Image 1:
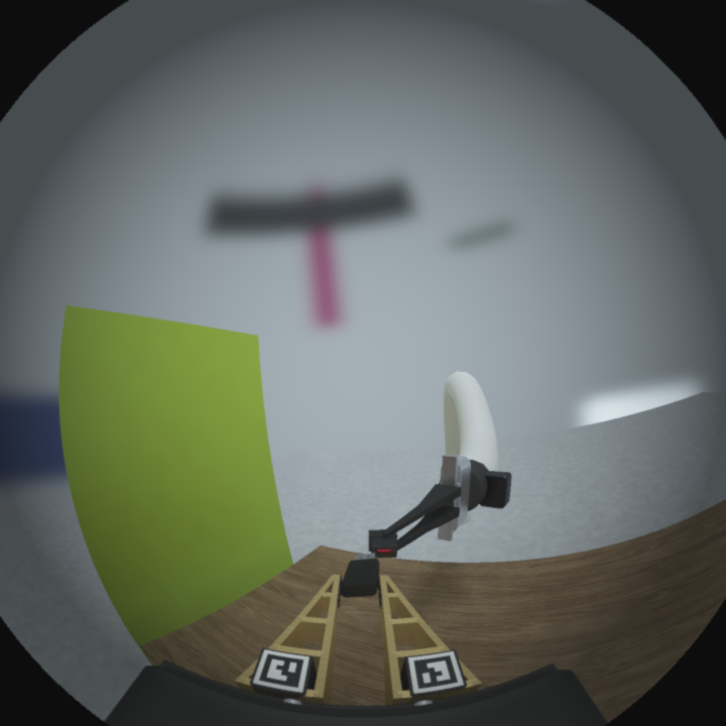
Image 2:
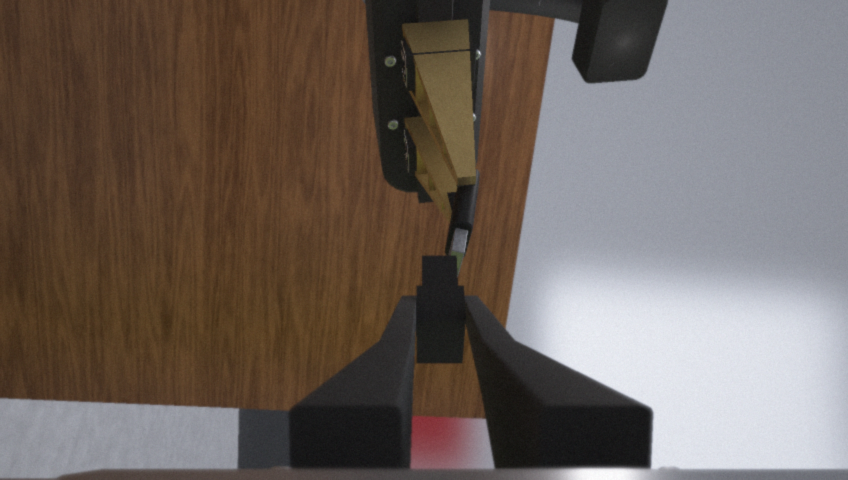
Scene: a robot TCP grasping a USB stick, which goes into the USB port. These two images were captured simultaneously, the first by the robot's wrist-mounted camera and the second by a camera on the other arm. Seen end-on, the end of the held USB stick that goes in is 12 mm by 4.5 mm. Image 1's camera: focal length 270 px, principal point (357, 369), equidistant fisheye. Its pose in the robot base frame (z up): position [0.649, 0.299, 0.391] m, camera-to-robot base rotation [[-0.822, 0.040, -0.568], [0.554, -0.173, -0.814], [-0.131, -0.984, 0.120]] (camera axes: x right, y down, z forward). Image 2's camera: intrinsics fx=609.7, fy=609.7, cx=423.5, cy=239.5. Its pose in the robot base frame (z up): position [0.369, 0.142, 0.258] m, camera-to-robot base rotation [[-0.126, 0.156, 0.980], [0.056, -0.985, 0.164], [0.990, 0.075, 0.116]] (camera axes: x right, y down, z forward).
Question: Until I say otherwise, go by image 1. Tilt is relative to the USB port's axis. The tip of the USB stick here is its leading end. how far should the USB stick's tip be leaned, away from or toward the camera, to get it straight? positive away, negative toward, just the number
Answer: -9°
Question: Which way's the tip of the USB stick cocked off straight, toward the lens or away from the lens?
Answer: Away
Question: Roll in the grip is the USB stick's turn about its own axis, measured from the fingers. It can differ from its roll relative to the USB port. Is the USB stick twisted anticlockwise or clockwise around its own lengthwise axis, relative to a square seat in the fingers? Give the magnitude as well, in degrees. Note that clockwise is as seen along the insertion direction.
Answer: 9 deg anticlockwise
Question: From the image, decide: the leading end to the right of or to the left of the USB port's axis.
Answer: left
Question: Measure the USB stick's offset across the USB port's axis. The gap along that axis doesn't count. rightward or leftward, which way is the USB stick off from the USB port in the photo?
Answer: leftward
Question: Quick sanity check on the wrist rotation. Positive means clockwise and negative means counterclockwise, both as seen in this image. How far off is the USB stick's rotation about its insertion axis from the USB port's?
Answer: -9°
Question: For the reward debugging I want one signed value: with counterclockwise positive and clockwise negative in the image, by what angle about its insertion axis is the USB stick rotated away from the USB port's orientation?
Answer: 9°
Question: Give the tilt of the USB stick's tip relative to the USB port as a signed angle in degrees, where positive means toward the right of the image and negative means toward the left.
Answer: +4°
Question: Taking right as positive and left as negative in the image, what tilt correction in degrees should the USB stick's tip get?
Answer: -4°
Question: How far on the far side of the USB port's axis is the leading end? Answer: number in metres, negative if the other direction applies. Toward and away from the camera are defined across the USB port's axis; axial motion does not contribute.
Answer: -0.007
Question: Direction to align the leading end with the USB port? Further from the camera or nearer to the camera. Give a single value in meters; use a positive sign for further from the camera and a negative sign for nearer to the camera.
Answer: +0.007
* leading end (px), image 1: (365, 556)
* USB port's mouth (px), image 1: (384, 552)
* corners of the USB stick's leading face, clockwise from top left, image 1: (355, 554), (374, 552), (375, 558), (356, 560)
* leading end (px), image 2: (454, 264)
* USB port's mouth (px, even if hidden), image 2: (438, 274)
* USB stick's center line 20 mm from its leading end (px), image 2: (460, 227)
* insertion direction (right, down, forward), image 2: [0.00, 0.72, -0.70]
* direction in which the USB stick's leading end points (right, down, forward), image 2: [-0.15, 0.64, -0.75]
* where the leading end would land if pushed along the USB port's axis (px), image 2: (456, 301)
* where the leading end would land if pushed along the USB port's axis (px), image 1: (365, 545)
